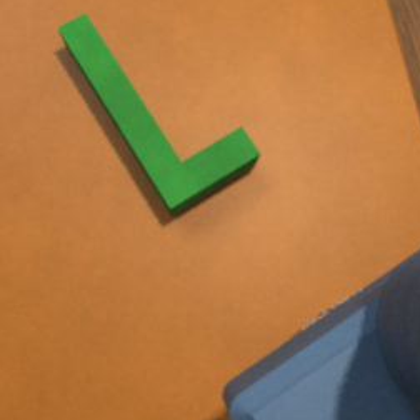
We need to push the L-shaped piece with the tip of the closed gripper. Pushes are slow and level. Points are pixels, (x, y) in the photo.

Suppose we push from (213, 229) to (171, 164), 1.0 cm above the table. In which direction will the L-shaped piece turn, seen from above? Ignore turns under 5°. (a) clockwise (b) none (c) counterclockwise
b
